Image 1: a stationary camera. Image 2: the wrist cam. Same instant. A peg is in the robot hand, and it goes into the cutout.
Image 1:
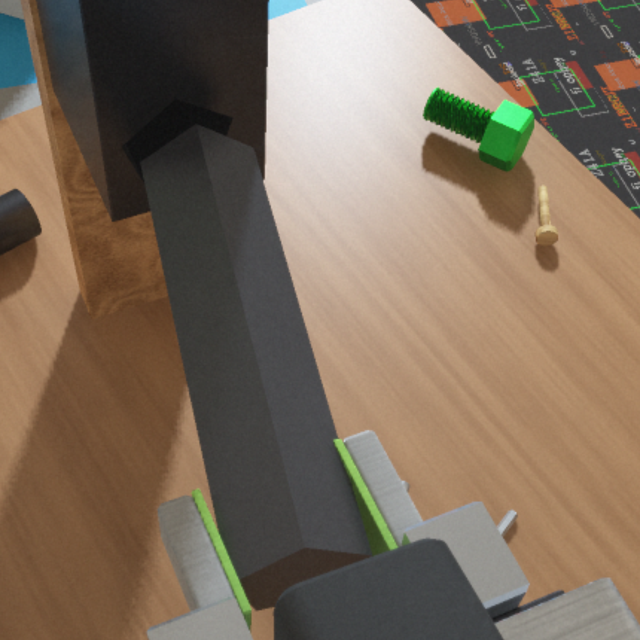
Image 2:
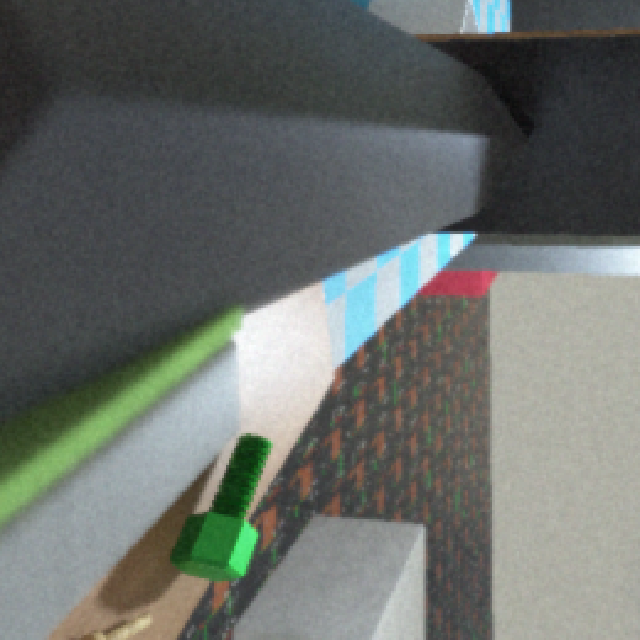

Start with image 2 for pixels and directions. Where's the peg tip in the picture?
(459, 141)

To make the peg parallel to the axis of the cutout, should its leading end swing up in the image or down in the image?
up

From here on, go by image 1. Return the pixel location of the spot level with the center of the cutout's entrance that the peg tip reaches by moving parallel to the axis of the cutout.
(184, 142)

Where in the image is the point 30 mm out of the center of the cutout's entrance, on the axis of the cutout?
(219, 224)

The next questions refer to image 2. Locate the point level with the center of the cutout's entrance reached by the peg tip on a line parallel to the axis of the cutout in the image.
(469, 134)

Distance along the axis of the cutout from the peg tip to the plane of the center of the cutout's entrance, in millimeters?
10.1 mm

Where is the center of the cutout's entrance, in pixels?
(467, 127)

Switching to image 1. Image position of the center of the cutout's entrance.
(178, 146)

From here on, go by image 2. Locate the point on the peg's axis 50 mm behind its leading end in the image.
(374, 136)

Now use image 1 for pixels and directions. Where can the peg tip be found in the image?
(198, 168)

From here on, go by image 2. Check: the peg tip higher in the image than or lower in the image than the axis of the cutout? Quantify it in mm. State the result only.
lower, 1.7 mm

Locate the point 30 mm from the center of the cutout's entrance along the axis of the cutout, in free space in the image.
(431, 150)
